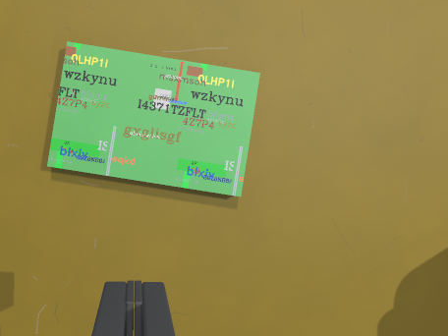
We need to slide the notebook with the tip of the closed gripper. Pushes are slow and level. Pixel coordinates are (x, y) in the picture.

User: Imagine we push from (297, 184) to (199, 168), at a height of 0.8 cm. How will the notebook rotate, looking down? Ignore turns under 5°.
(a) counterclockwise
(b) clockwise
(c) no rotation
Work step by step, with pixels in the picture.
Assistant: In the picture, it goes mostly left.
The center of mass is at (153, 120).
The push's line passes below the center of mass.
Pushing left, below the center of mass, turns it clockwise.
Answer: b
